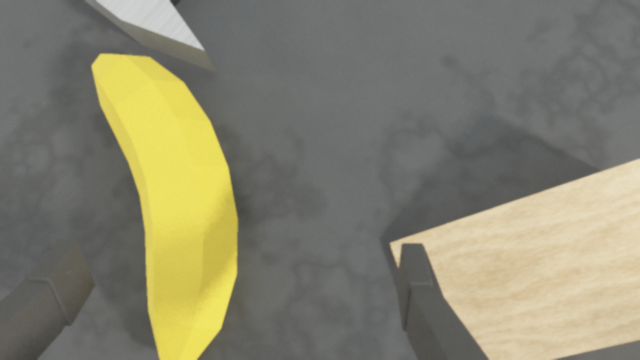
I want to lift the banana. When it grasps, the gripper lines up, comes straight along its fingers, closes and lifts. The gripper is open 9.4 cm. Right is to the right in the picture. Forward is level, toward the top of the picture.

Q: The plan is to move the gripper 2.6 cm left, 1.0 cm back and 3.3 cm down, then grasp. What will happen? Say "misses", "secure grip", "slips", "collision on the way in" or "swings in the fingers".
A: secure grip

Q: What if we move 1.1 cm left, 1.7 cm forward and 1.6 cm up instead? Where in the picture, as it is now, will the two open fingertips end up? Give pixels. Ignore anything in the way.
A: (24, 200) and (364, 203)

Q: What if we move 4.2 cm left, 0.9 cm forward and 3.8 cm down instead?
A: (34, 242) and (273, 244)

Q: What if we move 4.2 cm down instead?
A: (144, 265) and (383, 268)

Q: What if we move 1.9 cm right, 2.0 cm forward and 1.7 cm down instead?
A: (172, 205) and (445, 207)

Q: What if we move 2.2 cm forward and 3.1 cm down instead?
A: (136, 206) and (385, 207)

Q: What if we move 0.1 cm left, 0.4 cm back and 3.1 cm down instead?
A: (129, 274) and (385, 278)

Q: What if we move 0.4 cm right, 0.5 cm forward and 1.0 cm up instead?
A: (86, 242) and (417, 246)
